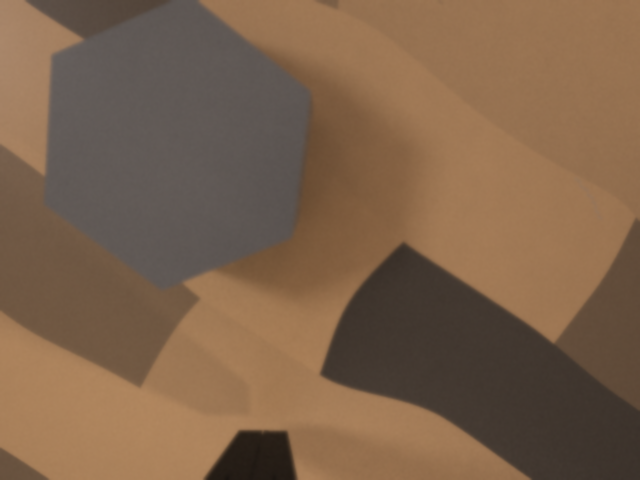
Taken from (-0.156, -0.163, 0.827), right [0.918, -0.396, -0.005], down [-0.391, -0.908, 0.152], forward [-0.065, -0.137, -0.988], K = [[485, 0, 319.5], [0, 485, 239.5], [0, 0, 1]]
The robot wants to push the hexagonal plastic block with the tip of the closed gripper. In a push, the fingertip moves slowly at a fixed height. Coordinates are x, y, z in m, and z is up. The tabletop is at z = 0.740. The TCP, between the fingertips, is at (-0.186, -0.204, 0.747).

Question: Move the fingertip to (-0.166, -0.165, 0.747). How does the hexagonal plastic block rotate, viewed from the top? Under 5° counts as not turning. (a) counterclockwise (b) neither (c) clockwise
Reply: a

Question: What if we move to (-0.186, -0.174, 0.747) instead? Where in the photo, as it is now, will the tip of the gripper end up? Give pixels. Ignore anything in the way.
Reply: (191, 298)
